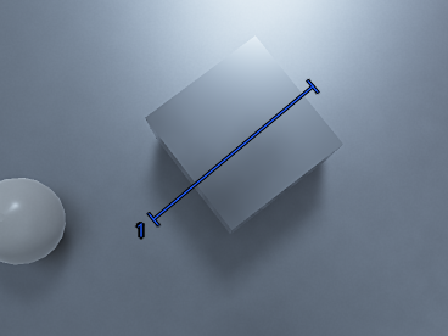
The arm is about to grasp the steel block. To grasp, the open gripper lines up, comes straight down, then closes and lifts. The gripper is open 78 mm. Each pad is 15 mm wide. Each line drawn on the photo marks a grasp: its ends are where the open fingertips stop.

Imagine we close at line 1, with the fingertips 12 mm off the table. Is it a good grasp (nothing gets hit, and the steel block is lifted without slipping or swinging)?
Yes.
